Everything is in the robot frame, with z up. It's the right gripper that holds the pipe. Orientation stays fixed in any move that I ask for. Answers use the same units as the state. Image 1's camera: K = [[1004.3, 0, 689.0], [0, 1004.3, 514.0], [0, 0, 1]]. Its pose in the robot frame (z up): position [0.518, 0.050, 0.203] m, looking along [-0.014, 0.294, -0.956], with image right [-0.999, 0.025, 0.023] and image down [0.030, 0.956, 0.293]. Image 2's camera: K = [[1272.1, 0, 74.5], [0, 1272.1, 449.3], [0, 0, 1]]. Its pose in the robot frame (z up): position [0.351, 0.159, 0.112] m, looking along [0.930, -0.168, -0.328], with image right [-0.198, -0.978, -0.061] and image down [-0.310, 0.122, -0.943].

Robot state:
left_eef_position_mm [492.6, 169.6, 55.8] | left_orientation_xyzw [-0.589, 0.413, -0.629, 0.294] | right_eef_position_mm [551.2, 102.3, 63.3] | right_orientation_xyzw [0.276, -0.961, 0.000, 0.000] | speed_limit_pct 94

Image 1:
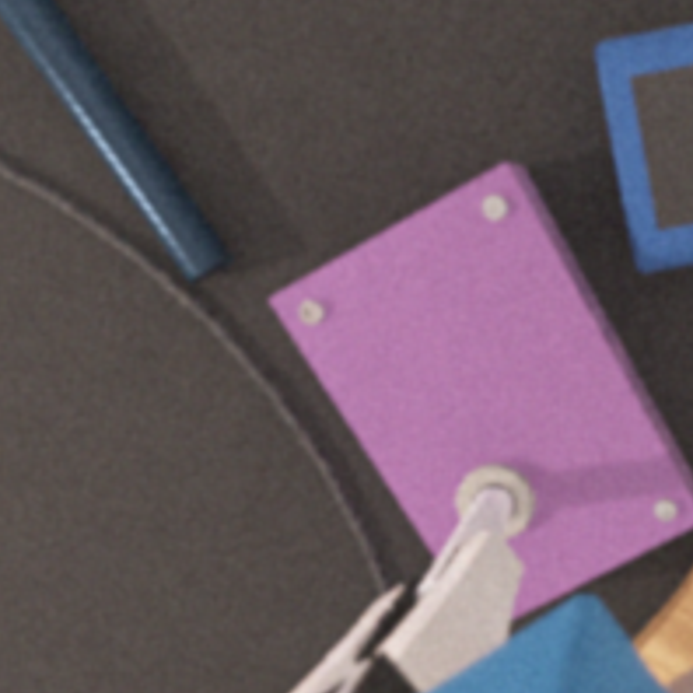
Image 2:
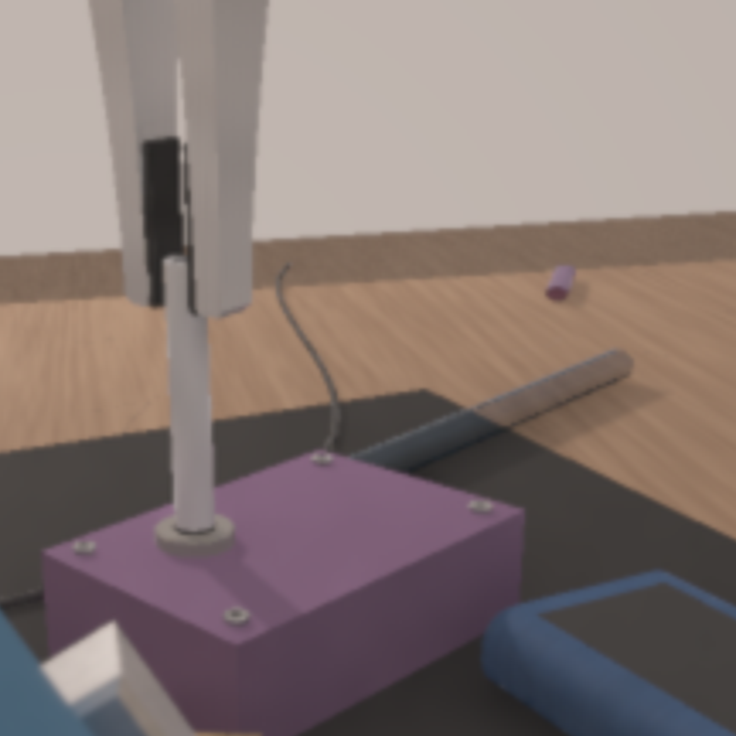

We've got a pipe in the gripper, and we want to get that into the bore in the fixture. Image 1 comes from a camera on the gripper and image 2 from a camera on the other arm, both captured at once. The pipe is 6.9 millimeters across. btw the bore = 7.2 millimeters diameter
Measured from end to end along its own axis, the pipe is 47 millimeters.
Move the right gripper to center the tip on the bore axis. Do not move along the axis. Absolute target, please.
[551.3, 102.3, 63.3]
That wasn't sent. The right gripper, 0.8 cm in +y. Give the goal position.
[551.2, 110.3, 63.3]
